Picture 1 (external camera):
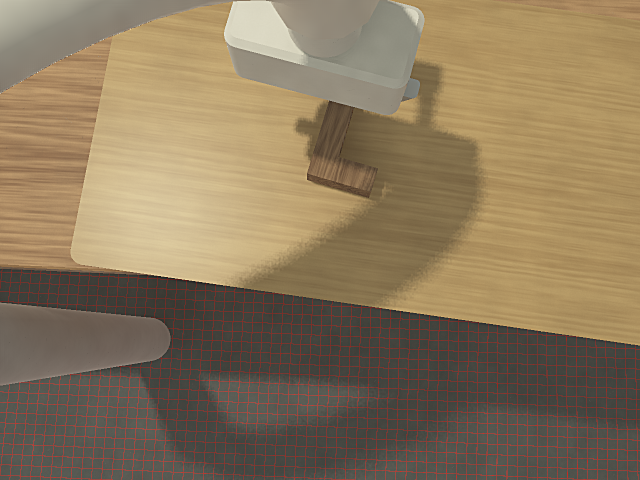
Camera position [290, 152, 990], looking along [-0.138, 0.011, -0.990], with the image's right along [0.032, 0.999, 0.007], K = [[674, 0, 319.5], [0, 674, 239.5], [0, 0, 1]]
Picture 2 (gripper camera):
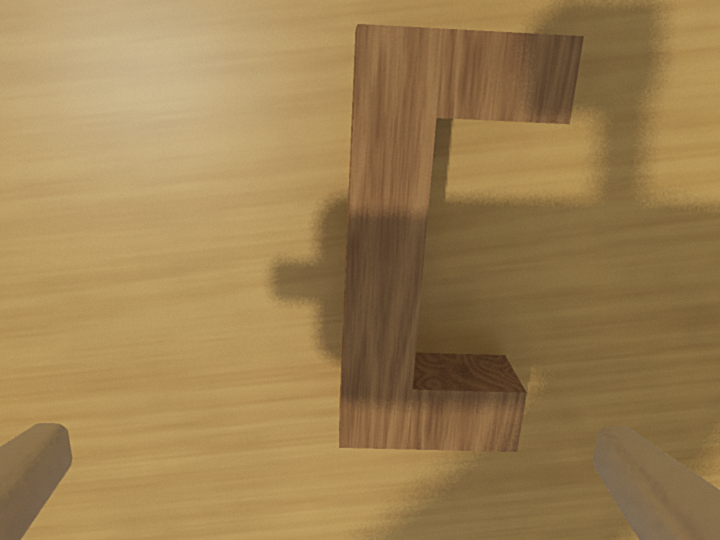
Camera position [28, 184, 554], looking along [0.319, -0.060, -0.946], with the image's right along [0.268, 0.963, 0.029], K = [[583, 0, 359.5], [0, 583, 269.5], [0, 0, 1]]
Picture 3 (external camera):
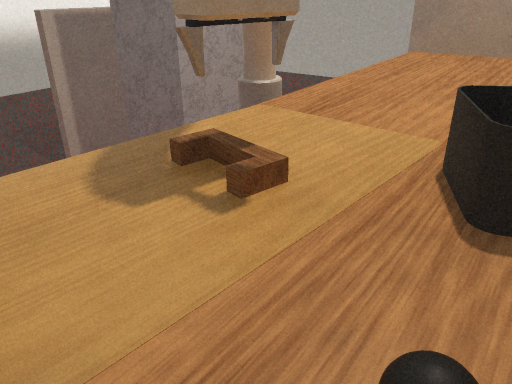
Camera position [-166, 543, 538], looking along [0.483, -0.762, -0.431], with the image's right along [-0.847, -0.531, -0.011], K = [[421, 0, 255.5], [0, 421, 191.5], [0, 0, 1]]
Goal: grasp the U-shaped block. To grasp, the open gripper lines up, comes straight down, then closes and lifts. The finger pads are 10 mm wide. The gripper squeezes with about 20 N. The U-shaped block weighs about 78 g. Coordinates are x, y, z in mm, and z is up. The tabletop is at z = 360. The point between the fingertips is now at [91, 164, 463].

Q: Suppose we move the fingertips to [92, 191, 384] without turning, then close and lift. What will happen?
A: It's held firmly, and lifts cleanly.
